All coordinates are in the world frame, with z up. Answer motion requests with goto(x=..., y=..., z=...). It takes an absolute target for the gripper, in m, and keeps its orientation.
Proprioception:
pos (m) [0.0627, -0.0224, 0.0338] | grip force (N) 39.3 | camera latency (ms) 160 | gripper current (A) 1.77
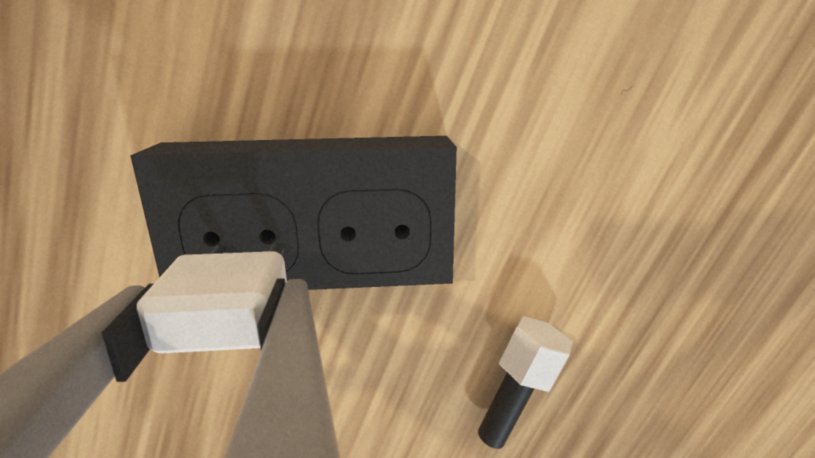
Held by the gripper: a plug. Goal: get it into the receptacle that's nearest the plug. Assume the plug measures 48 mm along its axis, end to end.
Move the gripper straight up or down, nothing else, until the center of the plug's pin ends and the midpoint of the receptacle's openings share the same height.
goto(x=0.0627, y=-0.0224, z=0.0312)
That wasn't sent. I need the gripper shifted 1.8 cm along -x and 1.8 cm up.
goto(x=0.0447, y=-0.0224, z=0.0518)
